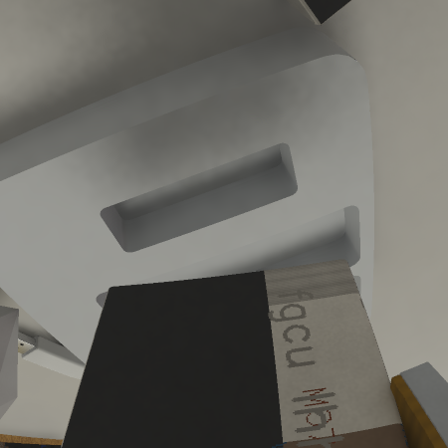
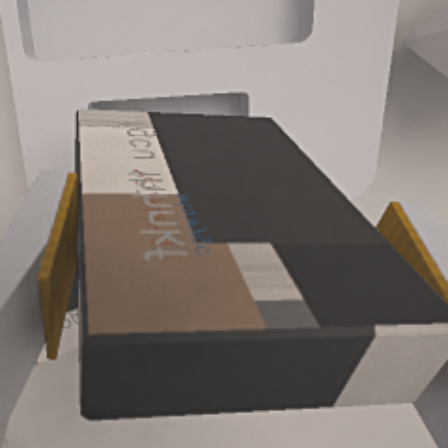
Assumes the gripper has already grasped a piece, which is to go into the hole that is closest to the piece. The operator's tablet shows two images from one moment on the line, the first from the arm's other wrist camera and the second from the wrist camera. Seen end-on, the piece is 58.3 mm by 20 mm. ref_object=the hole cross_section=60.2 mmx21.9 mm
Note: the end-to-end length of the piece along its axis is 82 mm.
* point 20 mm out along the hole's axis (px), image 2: (170, 136)
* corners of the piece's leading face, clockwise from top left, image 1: (111, 287), (343, 259), (340, 313), (130, 335)
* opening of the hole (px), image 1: (201, 201)
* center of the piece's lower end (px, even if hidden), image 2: (172, 143)
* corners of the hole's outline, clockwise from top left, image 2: (86, 102), (249, 91), (247, 150), (92, 159)
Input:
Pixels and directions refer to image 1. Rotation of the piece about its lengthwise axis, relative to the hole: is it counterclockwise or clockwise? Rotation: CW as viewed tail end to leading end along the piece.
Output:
clockwise
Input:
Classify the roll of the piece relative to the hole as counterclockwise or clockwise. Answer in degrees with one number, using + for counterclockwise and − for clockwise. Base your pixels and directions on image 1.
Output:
-8
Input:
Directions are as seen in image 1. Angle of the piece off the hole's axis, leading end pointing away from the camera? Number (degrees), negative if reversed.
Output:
+14
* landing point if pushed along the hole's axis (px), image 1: (202, 203)
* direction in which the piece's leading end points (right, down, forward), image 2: [-0.11, -0.58, 0.81]
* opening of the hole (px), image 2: (168, 126)
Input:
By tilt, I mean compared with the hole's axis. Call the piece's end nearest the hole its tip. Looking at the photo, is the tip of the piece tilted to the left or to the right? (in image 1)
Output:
To the right.
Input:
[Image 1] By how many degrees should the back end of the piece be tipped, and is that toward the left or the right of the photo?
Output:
9°, toward the right.
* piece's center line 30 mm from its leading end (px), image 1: (231, 404)
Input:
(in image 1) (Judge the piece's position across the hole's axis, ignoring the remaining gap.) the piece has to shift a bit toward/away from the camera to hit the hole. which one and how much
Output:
toward, 0.9 mm
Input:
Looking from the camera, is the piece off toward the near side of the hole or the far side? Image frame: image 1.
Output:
Far side
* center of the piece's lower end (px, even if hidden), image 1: (230, 303)
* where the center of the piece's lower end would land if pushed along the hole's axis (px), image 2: (168, 124)
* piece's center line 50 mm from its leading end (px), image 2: (217, 247)
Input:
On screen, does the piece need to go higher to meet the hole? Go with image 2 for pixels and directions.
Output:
No
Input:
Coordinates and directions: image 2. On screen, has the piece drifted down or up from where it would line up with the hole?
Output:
Up
